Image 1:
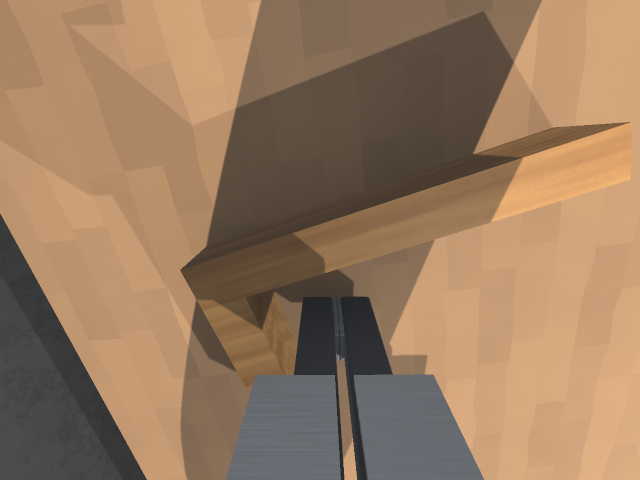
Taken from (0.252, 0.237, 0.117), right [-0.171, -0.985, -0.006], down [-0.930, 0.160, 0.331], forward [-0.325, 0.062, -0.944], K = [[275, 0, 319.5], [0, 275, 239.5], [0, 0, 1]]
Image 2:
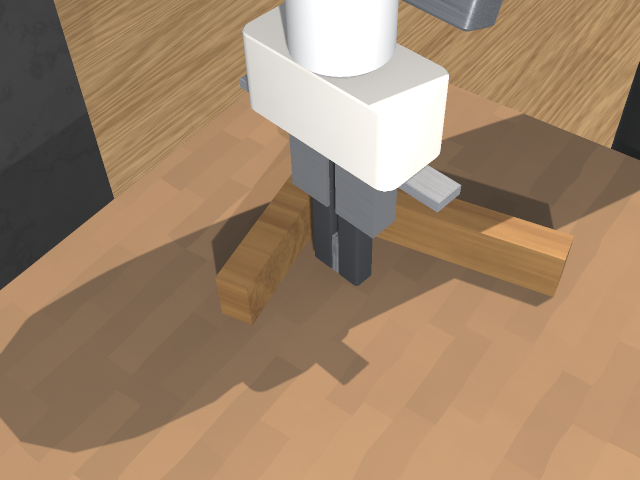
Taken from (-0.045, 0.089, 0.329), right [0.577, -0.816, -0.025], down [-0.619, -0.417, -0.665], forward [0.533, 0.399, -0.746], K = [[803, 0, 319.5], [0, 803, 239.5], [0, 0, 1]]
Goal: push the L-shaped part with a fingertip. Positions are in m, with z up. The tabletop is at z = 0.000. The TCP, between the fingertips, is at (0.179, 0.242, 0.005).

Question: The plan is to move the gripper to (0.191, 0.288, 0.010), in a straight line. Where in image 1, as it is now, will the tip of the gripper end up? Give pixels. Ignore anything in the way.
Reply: (232, 305)

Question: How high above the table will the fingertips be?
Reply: 0.010 m

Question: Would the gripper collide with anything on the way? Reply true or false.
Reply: true
